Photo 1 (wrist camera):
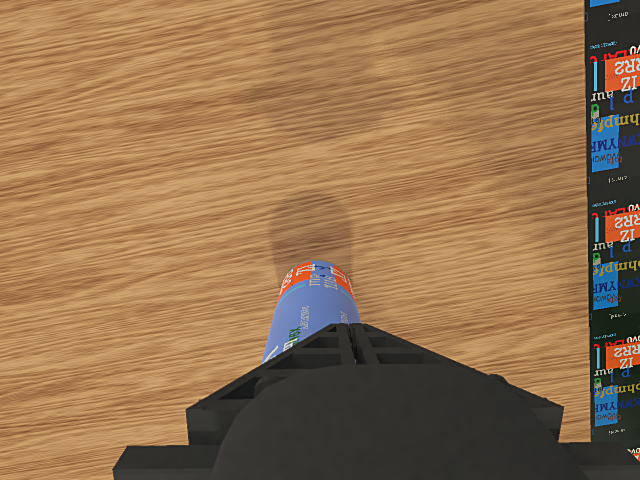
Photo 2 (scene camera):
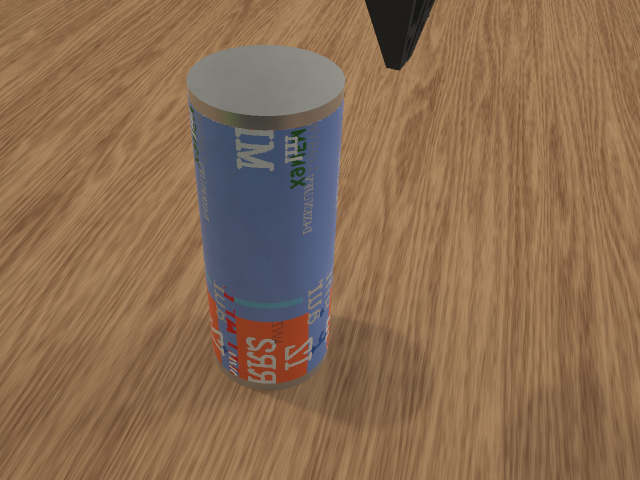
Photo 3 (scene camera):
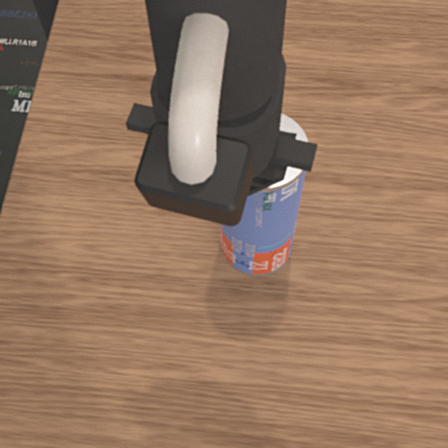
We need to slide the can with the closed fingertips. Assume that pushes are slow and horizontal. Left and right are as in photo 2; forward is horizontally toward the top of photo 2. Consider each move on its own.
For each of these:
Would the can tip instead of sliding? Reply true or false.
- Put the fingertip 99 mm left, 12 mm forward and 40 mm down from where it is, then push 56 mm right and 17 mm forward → true
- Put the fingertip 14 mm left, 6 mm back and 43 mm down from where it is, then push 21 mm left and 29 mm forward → true
